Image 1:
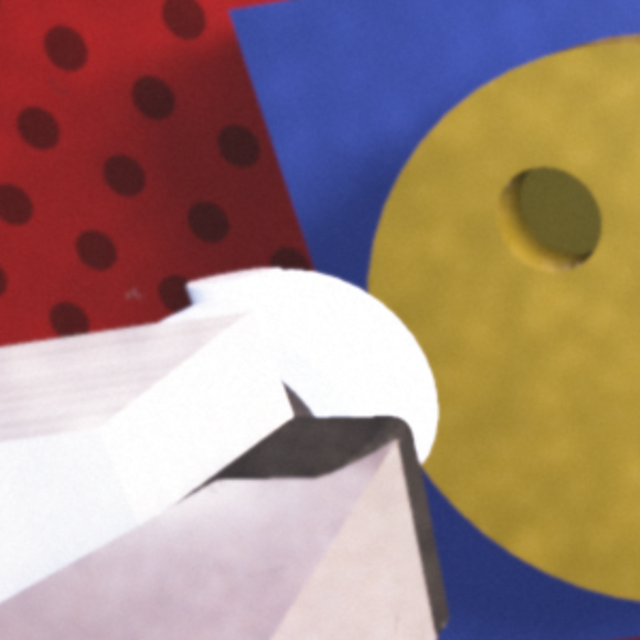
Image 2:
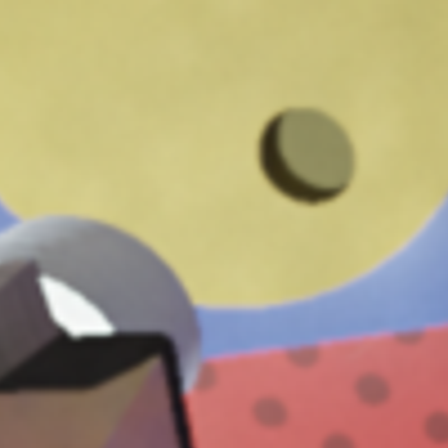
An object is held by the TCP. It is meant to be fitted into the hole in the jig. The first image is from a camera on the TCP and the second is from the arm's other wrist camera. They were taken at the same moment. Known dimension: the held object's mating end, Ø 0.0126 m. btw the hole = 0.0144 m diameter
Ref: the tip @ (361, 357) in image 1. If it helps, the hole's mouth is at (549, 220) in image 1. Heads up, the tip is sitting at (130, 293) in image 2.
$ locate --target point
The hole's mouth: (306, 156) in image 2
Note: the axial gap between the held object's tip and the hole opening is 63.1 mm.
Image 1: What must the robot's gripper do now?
It's lined up and straight, so push it straight in.
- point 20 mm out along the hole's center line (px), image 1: (503, 253)
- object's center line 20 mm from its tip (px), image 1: (260, 430)
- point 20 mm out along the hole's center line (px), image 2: (264, 189)
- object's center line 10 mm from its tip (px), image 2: (88, 326)
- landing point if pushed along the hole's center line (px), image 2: (306, 157)
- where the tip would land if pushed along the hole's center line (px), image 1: (549, 219)
